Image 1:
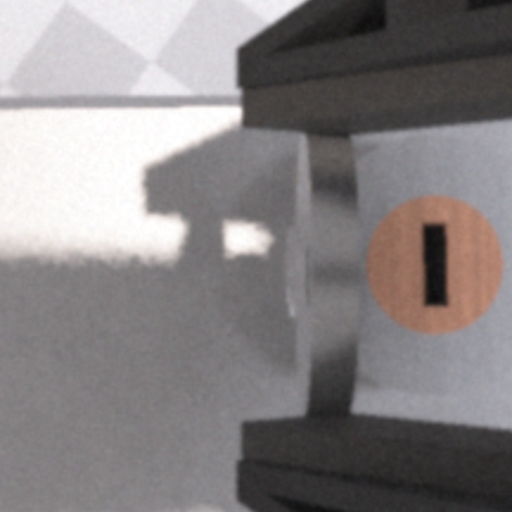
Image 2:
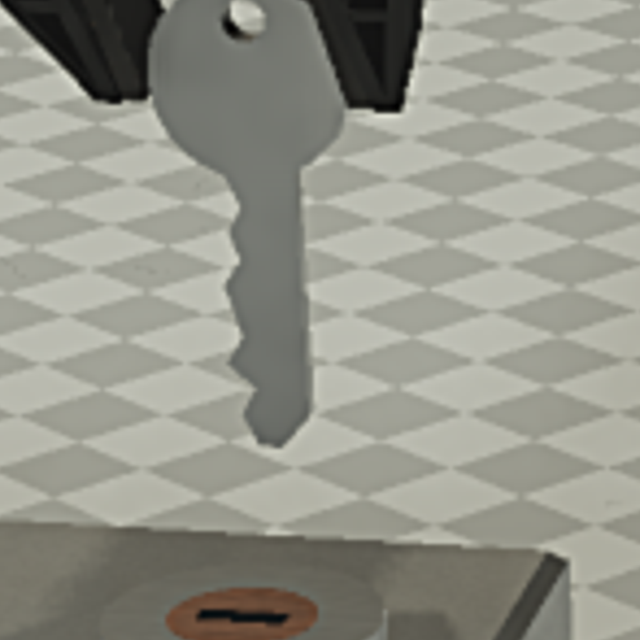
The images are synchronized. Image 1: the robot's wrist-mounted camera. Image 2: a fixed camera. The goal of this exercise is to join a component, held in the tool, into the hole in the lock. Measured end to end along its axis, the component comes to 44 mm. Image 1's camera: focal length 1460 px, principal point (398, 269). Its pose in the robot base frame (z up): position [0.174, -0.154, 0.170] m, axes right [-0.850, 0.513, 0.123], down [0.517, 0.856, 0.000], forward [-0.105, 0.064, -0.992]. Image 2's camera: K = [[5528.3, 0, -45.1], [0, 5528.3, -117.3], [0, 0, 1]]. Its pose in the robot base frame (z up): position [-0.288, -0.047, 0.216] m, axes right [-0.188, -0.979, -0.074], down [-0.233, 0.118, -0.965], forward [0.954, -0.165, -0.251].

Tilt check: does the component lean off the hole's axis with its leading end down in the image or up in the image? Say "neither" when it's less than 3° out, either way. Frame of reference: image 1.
neither
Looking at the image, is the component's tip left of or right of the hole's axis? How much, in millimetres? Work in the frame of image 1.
left, 14.1 mm
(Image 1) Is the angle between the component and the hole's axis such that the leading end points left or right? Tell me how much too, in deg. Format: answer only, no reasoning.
0°
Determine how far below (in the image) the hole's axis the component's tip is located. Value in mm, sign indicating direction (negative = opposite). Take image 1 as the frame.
0.7
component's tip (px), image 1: (296, 272)
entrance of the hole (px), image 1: (435, 264)
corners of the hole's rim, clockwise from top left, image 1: (421, 223), (447, 222), (448, 306), (423, 307)
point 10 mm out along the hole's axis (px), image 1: (451, 264)
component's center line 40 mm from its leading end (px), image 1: (330, 274)
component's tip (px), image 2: (274, 443)
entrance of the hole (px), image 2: (242, 617)
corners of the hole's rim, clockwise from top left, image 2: (202, 608), (290, 614), (283, 625), (194, 619)
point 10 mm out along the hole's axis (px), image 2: (235, 510)
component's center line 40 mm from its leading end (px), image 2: (247, 16)
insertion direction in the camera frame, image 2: [0.07, 0.97, 0.25]
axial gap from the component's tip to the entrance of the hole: 10.9 mm
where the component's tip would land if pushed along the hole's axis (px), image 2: (281, 557)
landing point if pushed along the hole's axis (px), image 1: (290, 272)
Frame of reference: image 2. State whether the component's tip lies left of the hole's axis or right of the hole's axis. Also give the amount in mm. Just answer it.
right, 3.8 mm
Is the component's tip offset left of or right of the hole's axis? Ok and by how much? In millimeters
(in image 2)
right, 3.8 mm
